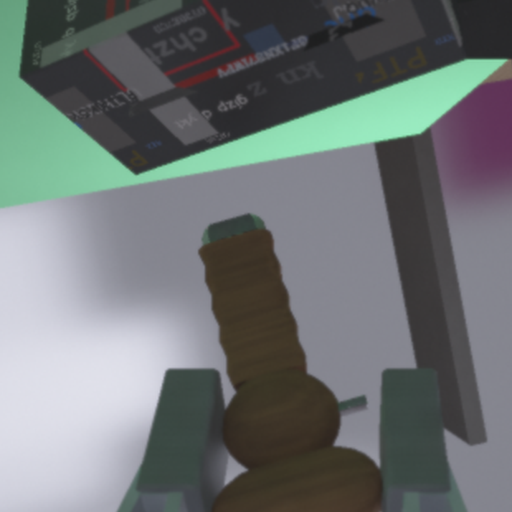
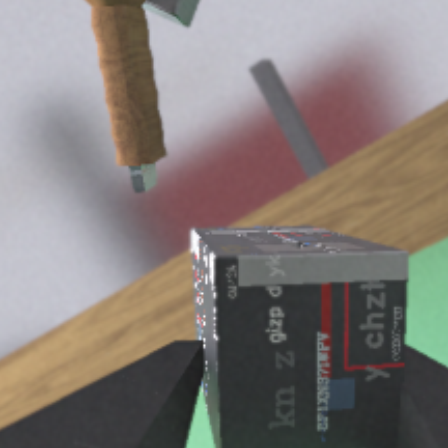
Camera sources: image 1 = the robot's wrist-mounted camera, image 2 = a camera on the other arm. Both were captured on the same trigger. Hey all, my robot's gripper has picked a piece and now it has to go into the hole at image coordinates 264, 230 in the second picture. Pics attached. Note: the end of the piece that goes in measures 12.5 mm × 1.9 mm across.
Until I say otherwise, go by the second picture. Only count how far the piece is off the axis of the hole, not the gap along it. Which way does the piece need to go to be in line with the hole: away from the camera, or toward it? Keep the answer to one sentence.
It needs to go away from the camera.
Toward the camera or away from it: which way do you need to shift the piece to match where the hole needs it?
Away
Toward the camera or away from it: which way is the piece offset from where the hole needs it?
Toward
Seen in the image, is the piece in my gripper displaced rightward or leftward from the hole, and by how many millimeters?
Leftward, 24.9 mm
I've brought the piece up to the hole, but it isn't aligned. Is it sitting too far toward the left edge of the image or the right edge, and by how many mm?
The left edge, 24.9 mm
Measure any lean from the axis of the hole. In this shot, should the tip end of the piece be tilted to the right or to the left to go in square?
It should be tilted to the left.
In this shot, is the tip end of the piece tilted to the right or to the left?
It's tilted to the right.
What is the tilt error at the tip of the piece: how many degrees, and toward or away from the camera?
10° away from the camera
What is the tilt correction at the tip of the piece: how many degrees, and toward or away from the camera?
10° toward the camera
